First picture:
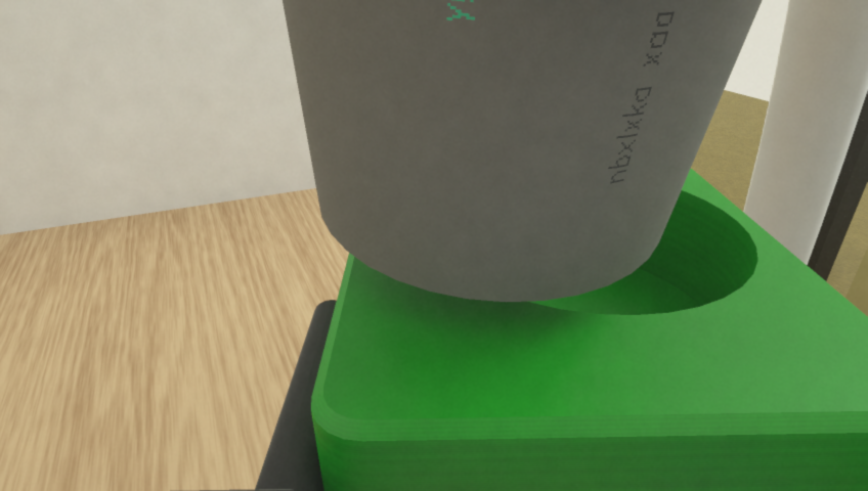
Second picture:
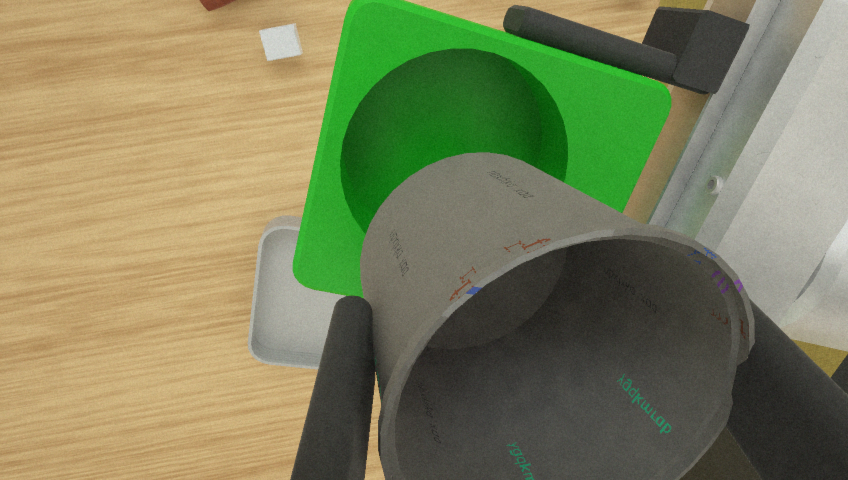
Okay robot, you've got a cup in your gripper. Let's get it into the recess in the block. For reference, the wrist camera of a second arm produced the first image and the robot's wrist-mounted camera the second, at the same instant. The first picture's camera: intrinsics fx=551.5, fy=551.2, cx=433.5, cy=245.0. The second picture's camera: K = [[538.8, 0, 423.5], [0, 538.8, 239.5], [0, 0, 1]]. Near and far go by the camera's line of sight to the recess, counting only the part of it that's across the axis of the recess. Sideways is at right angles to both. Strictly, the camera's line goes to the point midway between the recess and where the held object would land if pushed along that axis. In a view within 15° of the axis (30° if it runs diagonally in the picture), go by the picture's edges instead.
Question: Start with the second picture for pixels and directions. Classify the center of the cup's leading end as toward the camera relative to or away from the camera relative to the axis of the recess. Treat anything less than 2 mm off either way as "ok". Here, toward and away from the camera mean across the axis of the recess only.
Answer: Away

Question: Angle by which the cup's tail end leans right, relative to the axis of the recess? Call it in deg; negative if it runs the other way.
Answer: 7

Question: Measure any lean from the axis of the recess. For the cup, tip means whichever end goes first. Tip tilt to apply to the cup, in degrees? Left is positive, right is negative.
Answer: -7°
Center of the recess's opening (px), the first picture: (583, 224)
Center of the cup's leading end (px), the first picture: (488, 190)
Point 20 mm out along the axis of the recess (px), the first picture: (597, 112)
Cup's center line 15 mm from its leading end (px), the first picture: (497, 98)
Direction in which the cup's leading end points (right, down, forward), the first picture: [-0.03, 0.81, 0.59]
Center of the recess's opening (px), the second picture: (456, 169)
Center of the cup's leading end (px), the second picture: (469, 259)
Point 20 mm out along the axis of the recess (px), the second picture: (472, 200)
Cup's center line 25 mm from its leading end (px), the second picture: (509, 315)
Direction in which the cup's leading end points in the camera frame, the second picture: [-0.25, -0.42, 0.88]
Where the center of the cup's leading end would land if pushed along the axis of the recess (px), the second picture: (462, 241)
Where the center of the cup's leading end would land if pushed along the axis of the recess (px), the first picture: (486, 245)

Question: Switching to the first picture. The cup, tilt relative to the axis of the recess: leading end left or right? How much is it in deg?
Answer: 4° left

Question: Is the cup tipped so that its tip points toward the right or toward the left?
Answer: Its tip points toward the left.
